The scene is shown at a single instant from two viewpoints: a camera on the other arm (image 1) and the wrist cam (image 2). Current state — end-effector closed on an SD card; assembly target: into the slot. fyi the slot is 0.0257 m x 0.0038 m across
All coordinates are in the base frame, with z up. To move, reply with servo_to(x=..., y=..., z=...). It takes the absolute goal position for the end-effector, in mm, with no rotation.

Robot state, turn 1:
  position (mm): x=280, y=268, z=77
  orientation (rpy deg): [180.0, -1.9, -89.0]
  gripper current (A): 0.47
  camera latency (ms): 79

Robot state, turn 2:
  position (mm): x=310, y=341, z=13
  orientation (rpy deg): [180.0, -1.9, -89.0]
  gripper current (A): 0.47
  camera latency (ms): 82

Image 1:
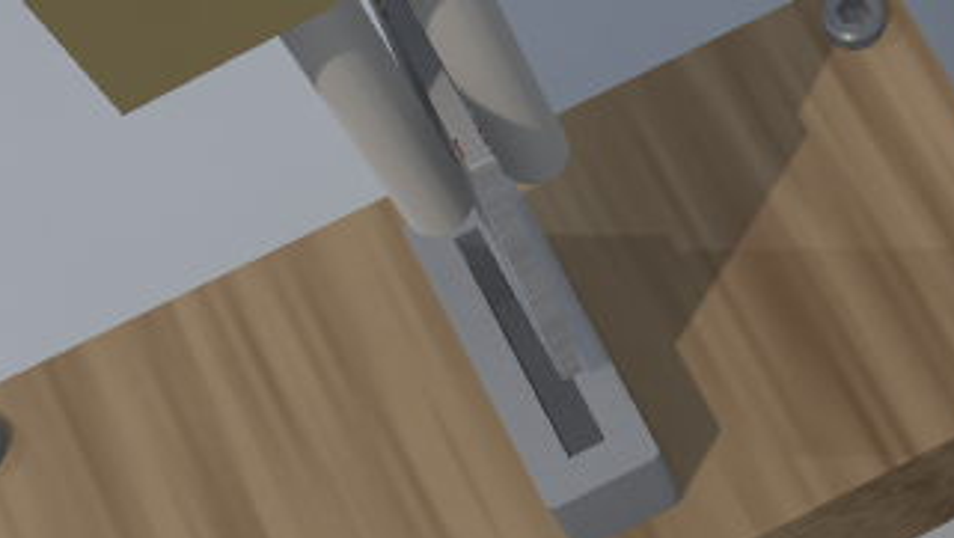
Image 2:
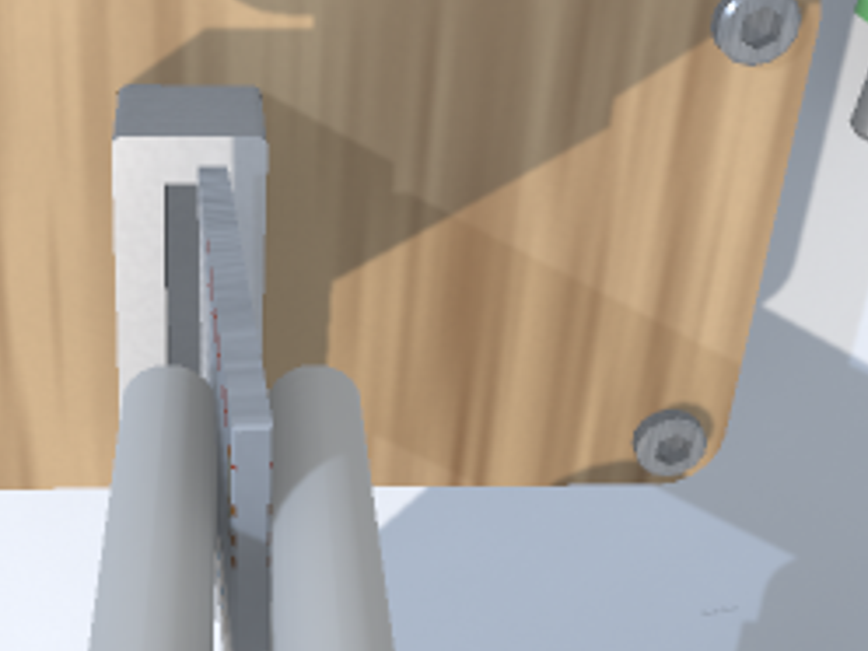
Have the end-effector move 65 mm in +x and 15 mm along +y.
servo_to(x=375, y=356, z=13)
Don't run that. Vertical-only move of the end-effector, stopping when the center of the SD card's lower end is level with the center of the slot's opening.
servo_to(x=310, y=341, z=9)
